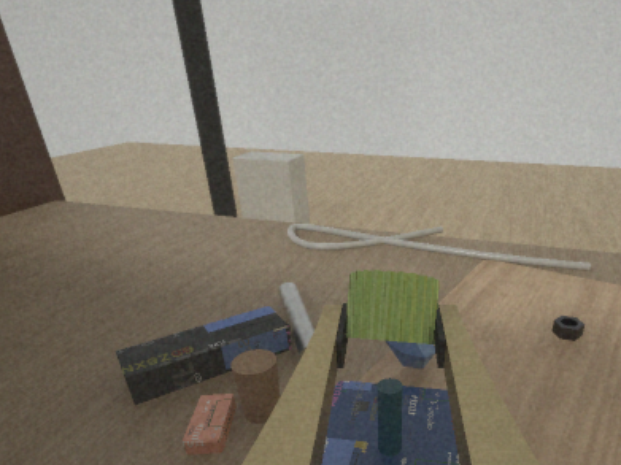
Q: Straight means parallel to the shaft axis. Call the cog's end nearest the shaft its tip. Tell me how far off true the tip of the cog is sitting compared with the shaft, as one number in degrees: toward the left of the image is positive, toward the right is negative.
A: 5°
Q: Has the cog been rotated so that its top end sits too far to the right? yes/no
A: yes
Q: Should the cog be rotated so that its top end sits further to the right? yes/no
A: no
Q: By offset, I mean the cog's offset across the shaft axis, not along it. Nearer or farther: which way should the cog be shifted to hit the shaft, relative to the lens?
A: Farther
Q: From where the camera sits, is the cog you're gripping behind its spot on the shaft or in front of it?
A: In front
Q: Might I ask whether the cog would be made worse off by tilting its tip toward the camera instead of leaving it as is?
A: Yes
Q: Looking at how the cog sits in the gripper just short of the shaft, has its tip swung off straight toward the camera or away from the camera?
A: Its tip has swung 33° toward the camera.
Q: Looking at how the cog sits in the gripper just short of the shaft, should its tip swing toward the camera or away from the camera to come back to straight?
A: Its tip should swing 33° away from the camera.
